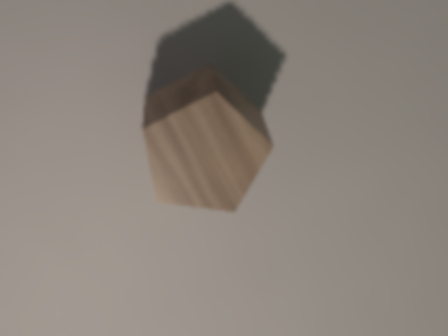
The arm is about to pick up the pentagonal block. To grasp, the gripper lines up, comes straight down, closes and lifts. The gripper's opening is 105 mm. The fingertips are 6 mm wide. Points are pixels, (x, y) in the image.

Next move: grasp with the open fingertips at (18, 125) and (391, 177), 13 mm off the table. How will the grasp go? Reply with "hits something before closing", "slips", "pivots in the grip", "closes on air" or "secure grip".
secure grip
